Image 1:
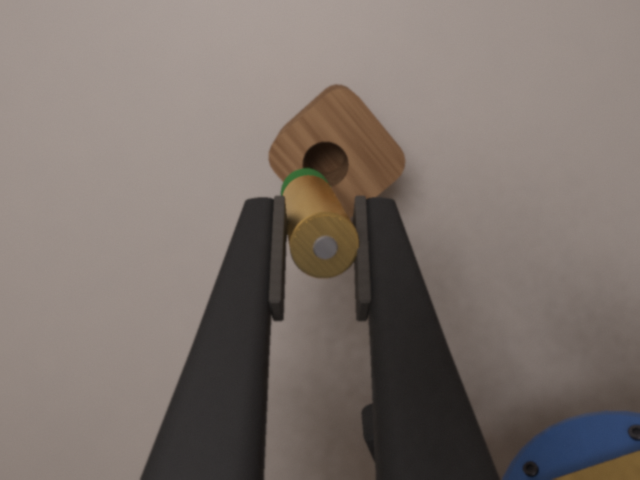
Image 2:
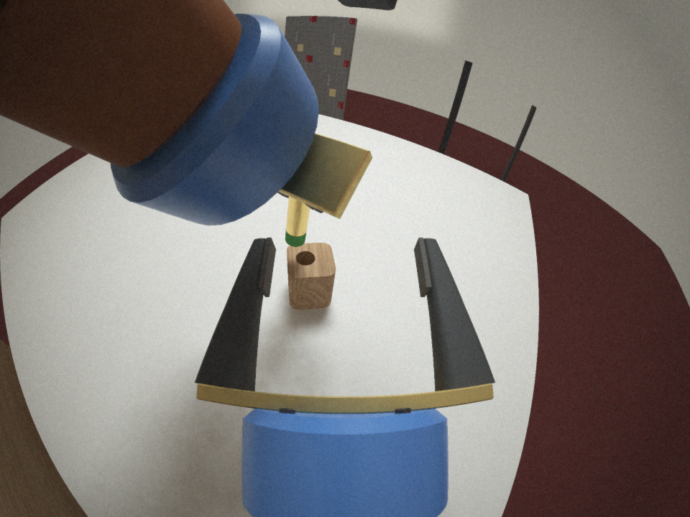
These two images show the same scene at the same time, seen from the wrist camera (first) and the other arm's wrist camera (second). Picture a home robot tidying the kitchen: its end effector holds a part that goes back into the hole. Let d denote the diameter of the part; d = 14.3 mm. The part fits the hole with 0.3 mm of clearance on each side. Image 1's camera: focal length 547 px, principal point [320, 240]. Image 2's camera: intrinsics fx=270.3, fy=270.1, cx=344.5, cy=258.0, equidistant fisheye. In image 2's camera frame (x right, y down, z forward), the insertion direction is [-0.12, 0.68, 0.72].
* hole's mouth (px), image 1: [325, 164]
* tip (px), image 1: [305, 192]
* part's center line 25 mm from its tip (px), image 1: [313, 214]
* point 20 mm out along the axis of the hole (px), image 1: [326, 177]
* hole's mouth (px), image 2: [305, 258]
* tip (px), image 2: [295, 239]
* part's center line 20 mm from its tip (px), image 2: [297, 218]
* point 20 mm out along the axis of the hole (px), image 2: [305, 238]
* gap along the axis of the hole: 19.1 mm
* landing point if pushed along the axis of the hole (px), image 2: [295, 258]
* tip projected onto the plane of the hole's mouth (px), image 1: [306, 179]
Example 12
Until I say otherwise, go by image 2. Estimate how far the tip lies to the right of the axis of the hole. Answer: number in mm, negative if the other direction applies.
-7.6
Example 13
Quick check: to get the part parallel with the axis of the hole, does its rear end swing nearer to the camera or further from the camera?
further
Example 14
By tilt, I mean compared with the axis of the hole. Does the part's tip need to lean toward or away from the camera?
It needs to lean toward the camera.
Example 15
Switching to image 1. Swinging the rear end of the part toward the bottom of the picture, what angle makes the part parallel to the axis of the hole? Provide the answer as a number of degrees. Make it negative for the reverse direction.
0
